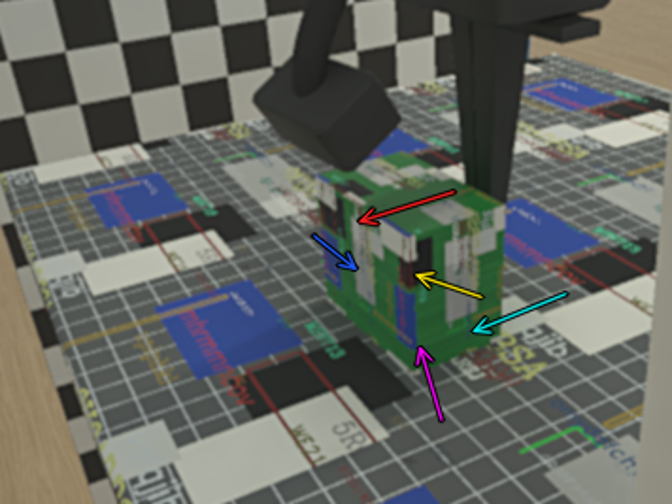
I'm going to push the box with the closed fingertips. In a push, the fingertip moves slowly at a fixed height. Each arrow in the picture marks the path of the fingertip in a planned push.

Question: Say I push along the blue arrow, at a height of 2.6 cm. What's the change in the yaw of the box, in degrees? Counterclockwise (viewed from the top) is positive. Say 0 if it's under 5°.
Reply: 14
